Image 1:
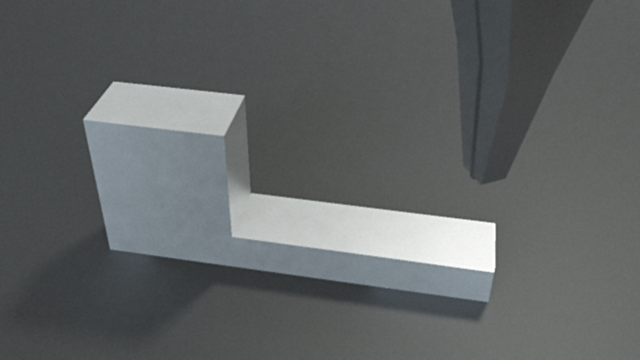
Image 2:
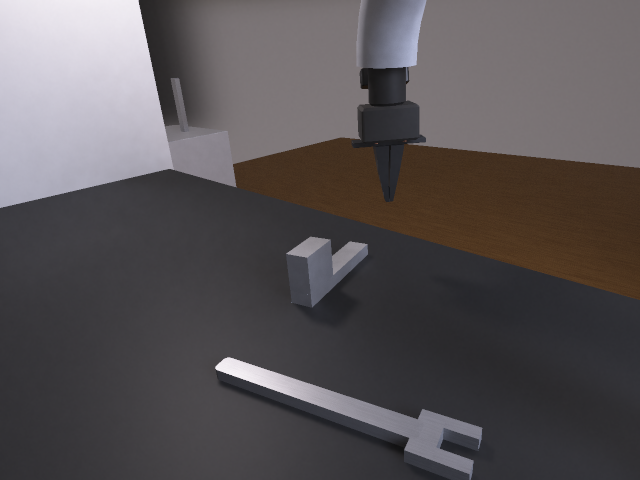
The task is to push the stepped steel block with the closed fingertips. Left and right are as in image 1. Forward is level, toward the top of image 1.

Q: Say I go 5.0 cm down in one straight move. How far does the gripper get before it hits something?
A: All the way
